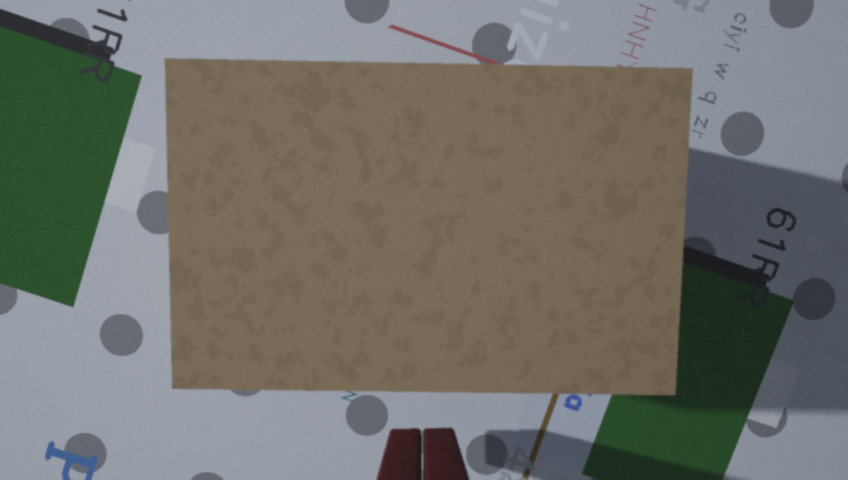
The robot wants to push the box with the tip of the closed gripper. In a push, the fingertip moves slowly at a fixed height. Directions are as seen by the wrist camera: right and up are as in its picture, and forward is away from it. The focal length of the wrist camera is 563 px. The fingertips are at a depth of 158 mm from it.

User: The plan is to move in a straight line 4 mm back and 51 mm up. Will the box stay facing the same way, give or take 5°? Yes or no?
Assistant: Yes

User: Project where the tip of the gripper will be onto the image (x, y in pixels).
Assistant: [423, 264]

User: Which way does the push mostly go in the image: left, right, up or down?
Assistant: up

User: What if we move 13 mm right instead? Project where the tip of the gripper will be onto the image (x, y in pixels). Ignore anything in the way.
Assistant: [468, 447]
